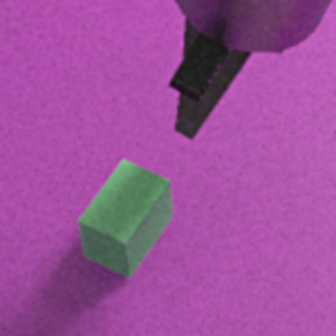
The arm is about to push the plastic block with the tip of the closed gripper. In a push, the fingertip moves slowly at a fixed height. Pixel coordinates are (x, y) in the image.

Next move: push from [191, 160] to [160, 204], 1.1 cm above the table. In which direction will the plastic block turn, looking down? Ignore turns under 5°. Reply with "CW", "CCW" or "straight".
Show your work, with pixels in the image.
In the image, it goes mostly down.
The center of mass is at [126, 218].
The push's line passes right of the center of mass.
Pushing down, right of the center of mass, turns it clockwise.
Answer: CW
